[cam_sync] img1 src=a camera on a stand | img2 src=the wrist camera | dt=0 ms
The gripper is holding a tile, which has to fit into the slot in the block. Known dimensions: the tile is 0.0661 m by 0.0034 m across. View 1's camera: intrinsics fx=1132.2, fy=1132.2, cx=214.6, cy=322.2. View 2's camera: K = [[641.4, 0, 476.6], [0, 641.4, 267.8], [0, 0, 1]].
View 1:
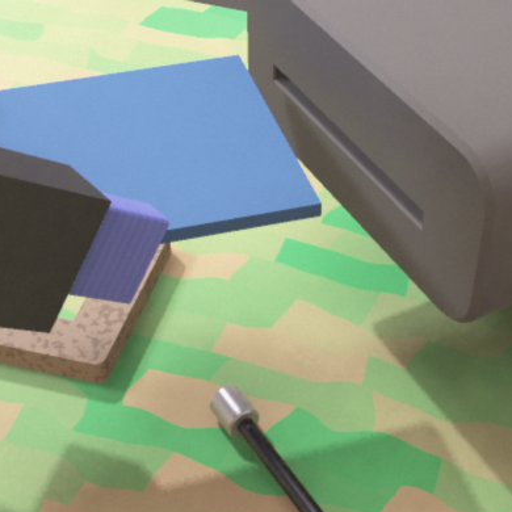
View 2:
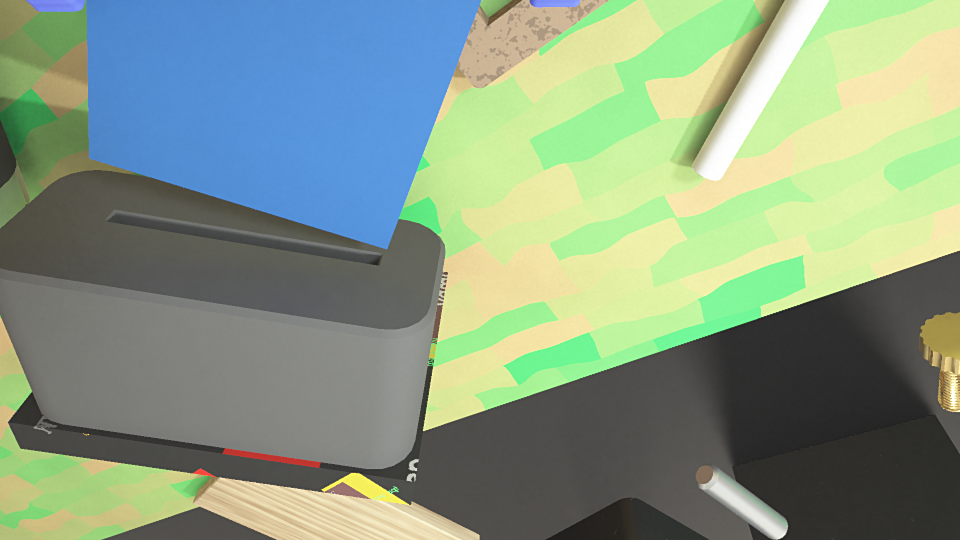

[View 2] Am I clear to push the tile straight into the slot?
Not yet. Tilt the tile's tail end 11 deg to the left and 6 deg further from the camera, pivoting on its leading end. Turn it 3 deg clockwise, as seen from its tail end. Move the tile 0.9 mm to the left and 7.7 mm further from the camera. Then push it straight in.

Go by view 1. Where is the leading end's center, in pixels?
(276, 128)

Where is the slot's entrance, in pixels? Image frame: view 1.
(341, 140)

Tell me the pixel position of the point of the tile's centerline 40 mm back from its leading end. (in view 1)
(106, 155)

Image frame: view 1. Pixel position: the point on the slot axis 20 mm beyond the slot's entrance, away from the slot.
(267, 165)

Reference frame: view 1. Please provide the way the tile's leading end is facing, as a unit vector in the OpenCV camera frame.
[0.97, -0.18, 0.17]

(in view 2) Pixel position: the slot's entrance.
(246, 237)

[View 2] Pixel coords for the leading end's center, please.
(247, 202)

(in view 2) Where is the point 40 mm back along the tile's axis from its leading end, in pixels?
(276, 40)

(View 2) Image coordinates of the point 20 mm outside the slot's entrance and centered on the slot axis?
(240, 168)

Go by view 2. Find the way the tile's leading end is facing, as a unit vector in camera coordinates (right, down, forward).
[-0.36, 0.70, 0.62]

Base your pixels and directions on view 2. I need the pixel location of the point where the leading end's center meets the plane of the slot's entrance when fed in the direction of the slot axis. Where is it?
(251, 256)

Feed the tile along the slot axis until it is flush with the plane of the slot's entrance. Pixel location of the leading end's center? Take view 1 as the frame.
(335, 108)
